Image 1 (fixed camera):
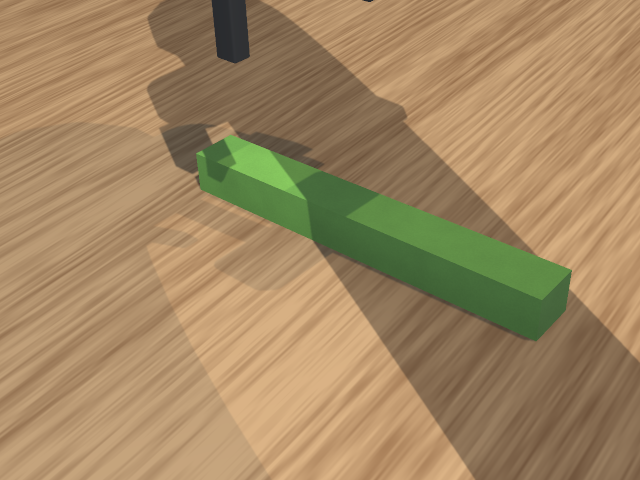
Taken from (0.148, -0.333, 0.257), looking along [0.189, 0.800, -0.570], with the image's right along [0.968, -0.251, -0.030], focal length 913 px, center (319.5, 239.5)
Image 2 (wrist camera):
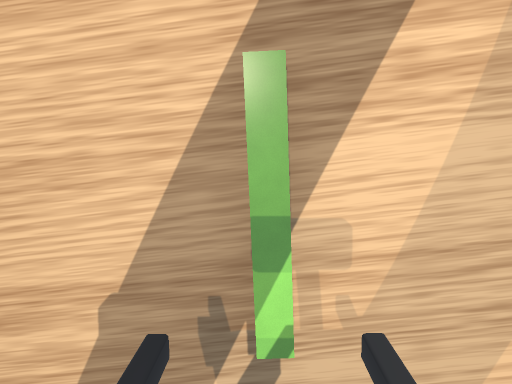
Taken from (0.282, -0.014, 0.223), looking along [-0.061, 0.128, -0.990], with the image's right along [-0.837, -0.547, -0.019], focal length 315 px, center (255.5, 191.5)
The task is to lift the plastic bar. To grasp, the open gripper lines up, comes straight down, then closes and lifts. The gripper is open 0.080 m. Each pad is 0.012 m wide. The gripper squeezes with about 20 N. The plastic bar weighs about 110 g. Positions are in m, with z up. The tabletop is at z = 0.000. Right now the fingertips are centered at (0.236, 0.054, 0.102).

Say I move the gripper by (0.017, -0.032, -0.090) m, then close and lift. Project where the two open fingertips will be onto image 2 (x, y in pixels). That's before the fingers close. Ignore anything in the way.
(210, 216) and (327, 214)

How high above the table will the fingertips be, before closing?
0.011 m

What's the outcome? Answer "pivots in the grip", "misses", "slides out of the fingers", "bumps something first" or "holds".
holds

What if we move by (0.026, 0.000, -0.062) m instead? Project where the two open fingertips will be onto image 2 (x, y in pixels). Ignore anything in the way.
(163, 261) and (294, 260)

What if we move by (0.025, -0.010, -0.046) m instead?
(164, 256) and (308, 255)

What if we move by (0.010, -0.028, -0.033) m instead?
(199, 254) and (356, 252)

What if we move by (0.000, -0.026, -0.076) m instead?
(224, 242) and (348, 241)

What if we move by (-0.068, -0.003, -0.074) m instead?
(291, 326) and (413, 325)

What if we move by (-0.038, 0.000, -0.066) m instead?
(250, 311) and (377, 310)

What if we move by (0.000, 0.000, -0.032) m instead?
(187, 307) and (341, 307)
